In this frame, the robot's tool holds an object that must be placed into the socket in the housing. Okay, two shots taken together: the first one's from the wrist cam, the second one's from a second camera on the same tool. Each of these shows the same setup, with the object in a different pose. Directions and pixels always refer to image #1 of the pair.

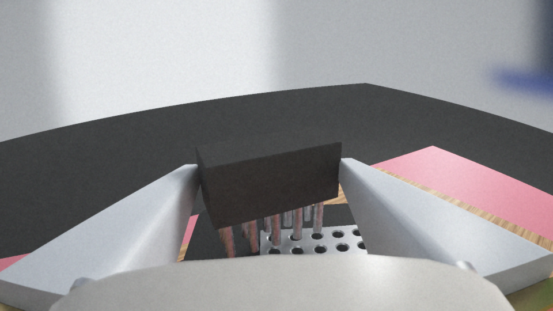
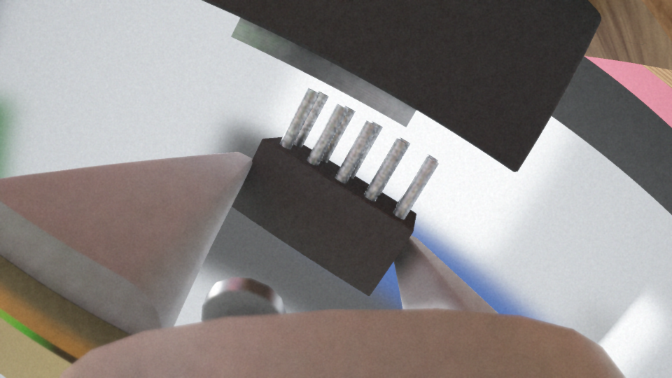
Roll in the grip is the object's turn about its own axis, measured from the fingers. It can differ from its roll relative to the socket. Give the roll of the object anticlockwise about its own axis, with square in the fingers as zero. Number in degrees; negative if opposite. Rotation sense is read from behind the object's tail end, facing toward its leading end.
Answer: 21

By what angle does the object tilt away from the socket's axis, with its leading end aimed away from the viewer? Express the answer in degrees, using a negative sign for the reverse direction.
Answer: 2

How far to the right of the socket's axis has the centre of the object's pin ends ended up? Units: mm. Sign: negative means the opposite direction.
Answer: -16.6

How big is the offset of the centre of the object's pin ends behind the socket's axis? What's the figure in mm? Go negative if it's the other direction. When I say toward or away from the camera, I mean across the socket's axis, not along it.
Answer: -1.5

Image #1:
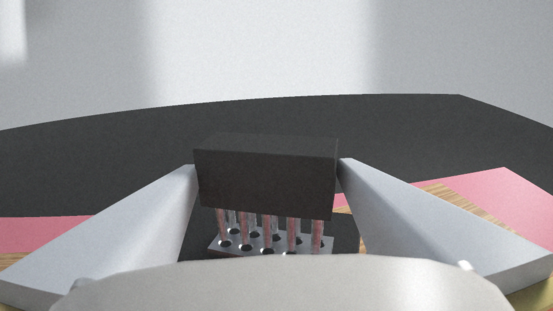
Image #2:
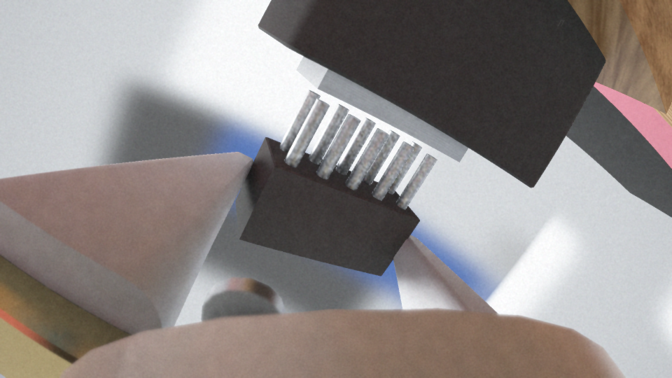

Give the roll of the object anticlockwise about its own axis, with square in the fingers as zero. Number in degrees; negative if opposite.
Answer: -16

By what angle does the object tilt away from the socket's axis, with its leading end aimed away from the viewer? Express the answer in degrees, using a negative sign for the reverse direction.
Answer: 0

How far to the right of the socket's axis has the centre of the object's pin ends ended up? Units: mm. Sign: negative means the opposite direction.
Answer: -0.1

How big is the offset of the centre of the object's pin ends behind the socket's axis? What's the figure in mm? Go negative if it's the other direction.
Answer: 0.1

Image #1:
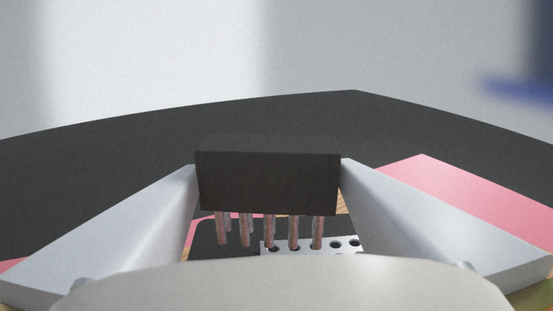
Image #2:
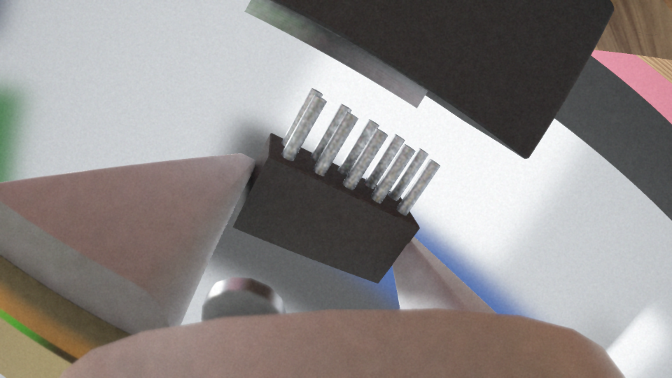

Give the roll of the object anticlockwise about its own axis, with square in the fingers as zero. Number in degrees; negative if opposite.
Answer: -7

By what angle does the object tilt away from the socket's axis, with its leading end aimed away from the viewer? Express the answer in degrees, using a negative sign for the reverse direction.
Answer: 0

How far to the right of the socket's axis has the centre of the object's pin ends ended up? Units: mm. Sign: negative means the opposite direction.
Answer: -17.0

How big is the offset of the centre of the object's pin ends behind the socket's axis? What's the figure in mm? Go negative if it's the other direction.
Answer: -3.9
